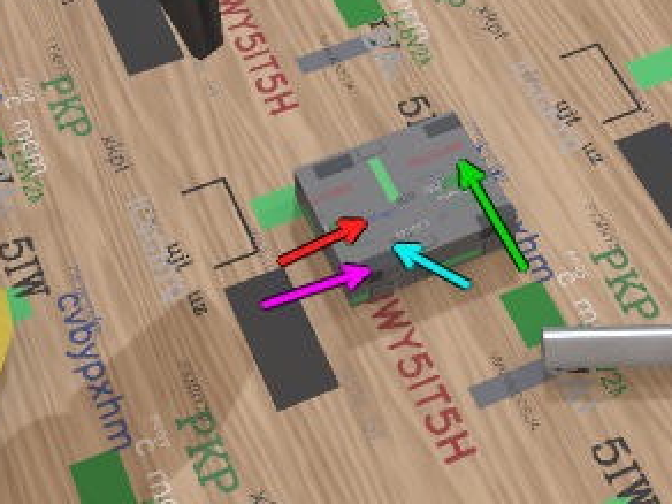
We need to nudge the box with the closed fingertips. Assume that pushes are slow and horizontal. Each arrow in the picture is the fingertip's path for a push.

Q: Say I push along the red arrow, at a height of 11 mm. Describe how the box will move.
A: It slides along with almost no turn.
